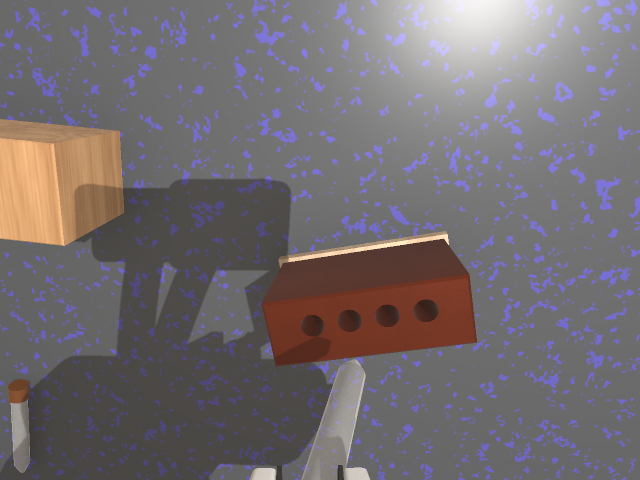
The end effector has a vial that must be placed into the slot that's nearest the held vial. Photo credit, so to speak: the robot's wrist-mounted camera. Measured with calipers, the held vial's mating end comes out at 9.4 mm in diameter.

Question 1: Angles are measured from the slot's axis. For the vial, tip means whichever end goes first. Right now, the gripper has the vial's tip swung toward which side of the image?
Right
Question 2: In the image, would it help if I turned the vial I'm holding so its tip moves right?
No
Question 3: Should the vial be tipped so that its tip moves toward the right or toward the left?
Its tip should move toward the left.
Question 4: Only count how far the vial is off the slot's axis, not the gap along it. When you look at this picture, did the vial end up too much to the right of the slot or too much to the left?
right
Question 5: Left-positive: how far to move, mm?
2.6 mm
